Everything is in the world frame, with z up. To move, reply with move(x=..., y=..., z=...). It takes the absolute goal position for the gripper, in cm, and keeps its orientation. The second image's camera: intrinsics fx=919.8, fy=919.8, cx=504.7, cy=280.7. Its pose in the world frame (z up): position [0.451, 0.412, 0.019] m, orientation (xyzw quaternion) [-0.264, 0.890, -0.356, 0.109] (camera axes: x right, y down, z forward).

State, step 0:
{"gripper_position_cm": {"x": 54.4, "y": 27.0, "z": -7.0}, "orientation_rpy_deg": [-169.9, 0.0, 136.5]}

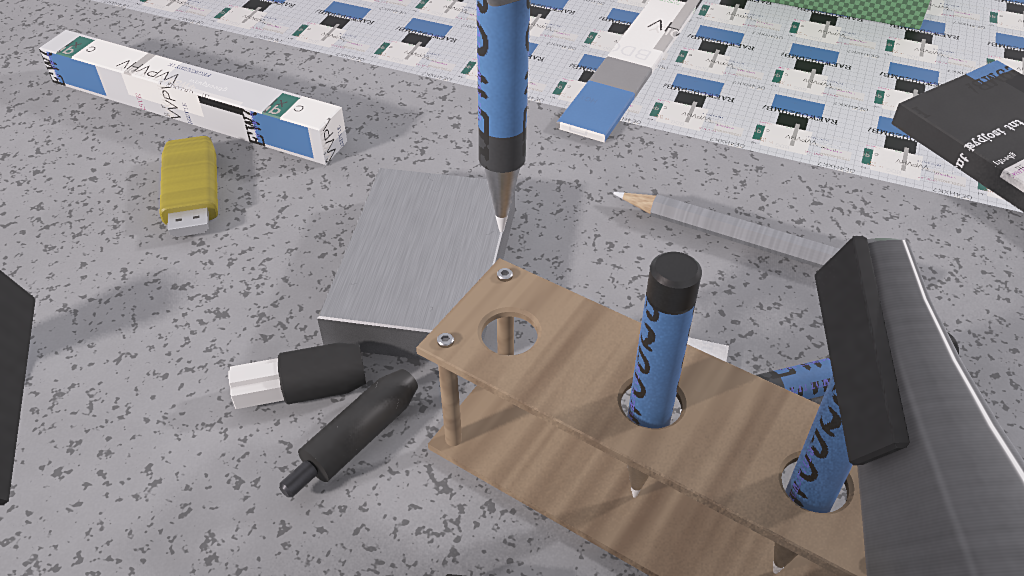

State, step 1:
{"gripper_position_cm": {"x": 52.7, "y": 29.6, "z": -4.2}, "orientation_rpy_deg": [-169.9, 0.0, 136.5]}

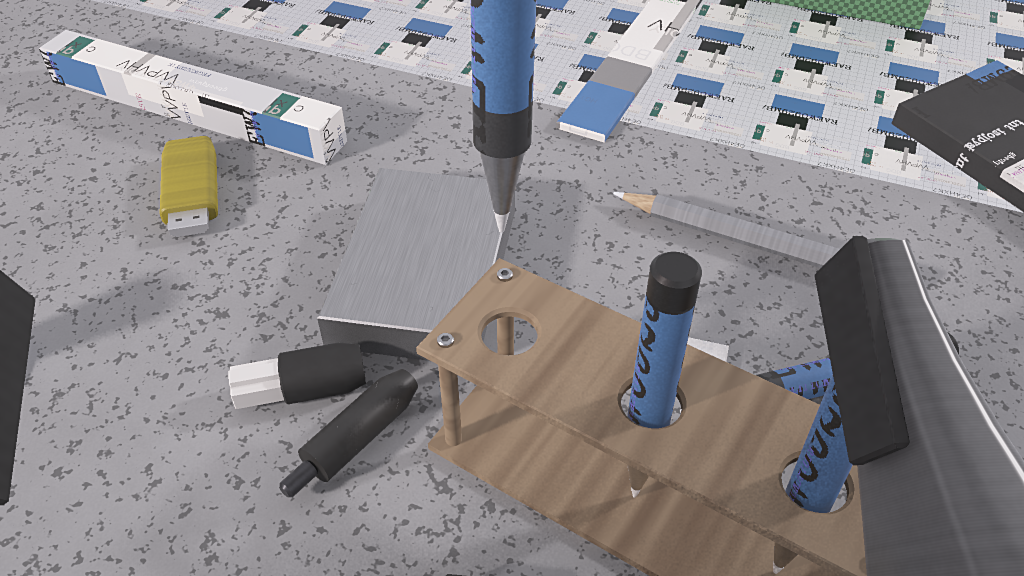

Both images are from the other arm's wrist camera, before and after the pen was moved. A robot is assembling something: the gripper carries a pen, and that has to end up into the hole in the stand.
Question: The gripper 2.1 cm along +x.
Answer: move(x=54.8, y=29.6, z=-4.2)
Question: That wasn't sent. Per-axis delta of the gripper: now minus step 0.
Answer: {"x": -1.7, "y": 2.6, "z": 2.8}
